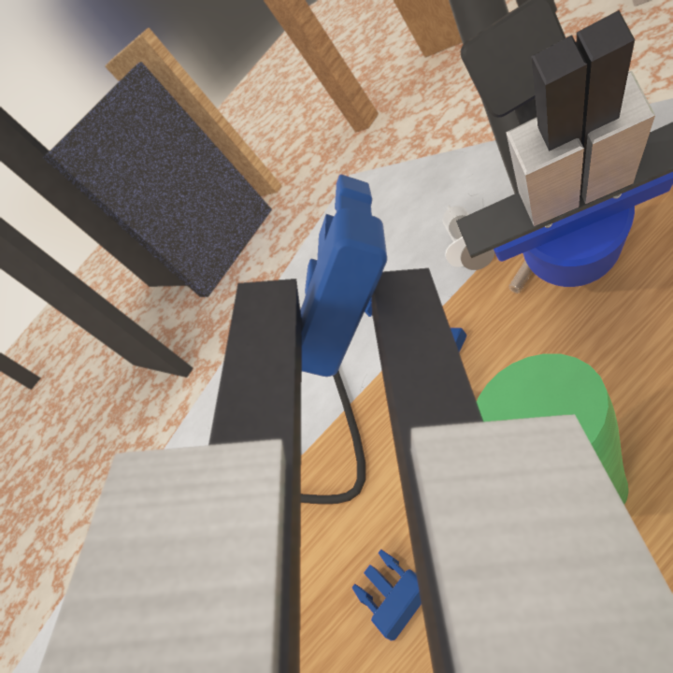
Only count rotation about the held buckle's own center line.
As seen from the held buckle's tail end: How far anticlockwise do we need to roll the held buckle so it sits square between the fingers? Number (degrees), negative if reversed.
22
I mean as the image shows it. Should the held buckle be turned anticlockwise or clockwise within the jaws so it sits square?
anticlockwise
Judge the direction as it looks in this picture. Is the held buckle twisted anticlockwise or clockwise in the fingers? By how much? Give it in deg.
22° clockwise
